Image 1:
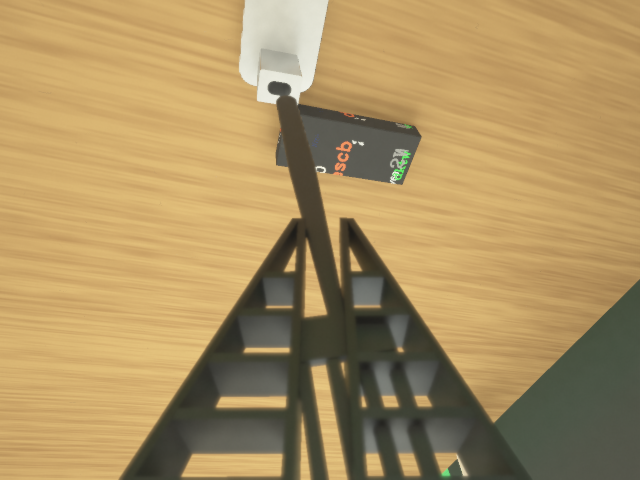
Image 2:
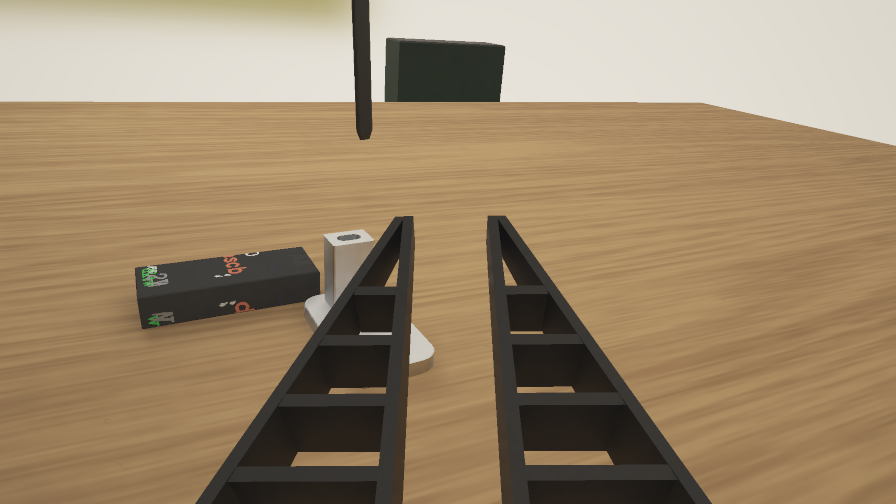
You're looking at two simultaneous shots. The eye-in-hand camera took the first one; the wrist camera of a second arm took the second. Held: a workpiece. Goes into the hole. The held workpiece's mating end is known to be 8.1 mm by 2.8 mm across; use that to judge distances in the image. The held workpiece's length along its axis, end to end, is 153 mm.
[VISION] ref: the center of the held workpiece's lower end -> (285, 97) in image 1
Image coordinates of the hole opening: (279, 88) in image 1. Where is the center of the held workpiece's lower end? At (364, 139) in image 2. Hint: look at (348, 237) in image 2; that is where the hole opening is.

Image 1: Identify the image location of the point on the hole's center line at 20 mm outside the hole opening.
(280, 103)
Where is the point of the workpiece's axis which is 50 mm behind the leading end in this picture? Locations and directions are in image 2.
(360, 20)
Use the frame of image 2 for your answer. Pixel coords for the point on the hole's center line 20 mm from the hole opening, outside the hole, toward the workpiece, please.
(348, 200)
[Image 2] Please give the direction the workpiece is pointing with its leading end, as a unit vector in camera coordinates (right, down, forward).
[-0.03, 0.91, 0.42]
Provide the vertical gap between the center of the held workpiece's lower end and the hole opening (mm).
53.9 mm
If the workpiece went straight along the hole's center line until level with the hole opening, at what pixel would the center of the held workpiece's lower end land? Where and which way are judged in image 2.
(363, 248)
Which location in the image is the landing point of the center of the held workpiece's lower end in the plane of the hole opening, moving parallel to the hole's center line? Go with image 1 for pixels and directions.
(280, 57)
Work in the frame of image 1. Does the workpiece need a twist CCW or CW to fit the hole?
It needs a 13° twist CW.
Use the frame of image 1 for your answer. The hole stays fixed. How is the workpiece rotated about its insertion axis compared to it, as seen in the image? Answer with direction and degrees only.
counterclockwise 13 degrees
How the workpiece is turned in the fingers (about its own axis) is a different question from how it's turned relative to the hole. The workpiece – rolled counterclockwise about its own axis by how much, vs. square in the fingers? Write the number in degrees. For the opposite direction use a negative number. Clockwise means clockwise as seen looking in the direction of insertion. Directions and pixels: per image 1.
0
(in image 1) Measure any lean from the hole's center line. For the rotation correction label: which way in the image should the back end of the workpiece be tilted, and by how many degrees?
Left, 3°
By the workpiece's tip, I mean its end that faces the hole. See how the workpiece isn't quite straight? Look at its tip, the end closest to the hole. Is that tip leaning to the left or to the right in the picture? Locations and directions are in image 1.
Left
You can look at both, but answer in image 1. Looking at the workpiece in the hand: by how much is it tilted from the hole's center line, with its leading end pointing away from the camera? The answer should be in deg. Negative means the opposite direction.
-1
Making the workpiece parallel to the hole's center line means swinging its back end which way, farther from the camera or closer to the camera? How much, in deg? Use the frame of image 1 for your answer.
closer, 1°
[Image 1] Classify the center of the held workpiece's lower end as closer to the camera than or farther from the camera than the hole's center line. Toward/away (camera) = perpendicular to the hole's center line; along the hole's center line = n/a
closer
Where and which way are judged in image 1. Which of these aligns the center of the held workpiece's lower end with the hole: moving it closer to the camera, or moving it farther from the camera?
farther
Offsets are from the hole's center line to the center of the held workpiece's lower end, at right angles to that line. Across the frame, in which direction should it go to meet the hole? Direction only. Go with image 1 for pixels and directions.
left
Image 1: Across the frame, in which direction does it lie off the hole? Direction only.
right
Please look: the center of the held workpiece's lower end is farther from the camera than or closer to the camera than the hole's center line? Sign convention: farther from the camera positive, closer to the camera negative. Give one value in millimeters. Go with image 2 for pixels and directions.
-13.7
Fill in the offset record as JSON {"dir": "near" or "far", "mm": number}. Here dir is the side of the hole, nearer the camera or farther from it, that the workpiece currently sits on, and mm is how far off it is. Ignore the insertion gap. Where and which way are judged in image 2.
{"dir": "near", "mm": 13.7}
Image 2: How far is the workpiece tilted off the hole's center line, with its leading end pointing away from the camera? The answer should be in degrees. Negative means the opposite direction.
+1
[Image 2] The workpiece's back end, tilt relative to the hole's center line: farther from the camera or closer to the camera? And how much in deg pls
closer, 1°
